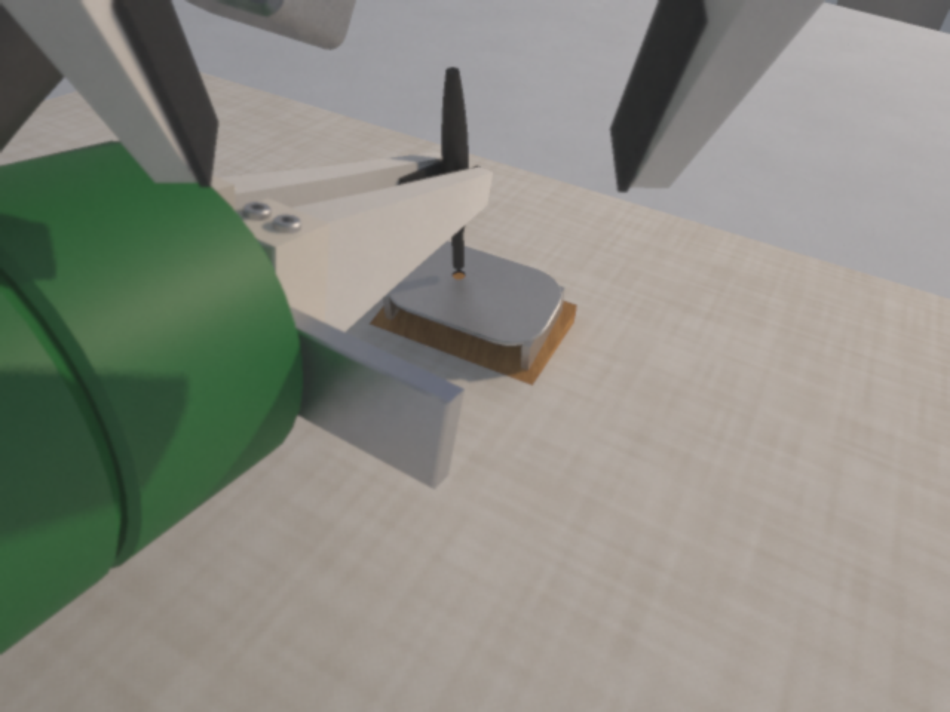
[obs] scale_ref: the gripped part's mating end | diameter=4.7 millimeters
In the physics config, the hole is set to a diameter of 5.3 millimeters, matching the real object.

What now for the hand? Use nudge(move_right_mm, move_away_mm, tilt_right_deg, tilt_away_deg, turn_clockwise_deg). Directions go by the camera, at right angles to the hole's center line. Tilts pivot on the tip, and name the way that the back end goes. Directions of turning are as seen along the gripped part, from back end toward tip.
nudge(0.0, 0.0, 0, 0, 0)
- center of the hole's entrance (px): (458, 274)
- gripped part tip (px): (458, 265)
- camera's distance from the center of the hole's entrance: 27.5 cm
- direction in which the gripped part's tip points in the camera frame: [0.02, 0.65, 0.76]
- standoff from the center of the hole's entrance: 0.46 cm
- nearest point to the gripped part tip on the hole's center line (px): (458, 265)
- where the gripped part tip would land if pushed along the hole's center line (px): (458, 274)
